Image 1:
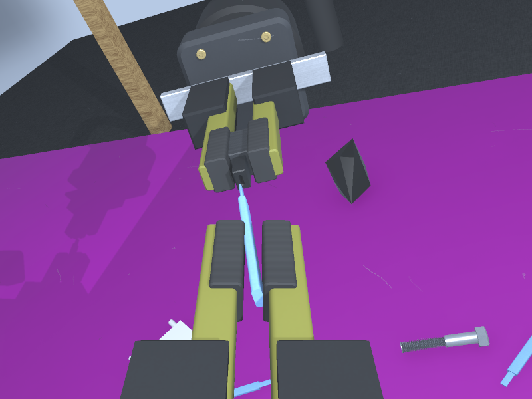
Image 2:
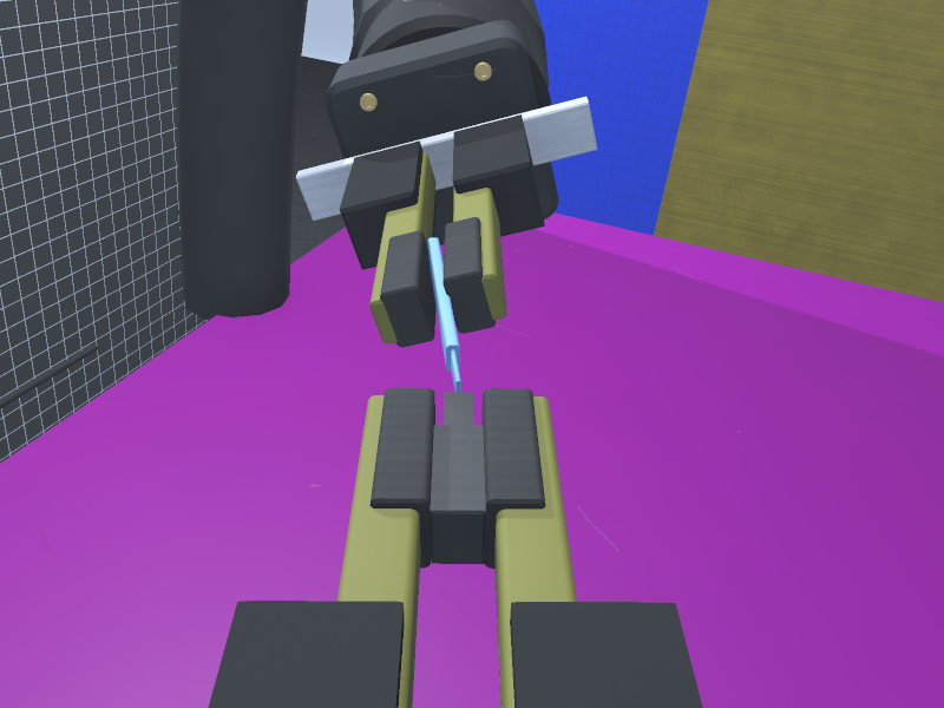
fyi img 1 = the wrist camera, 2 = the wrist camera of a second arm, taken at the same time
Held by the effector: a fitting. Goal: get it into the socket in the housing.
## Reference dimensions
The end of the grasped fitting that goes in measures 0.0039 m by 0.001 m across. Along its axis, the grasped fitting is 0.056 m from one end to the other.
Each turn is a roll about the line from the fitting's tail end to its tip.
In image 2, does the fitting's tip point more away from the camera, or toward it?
toward
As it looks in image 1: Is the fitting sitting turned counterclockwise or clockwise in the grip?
counterclockwise
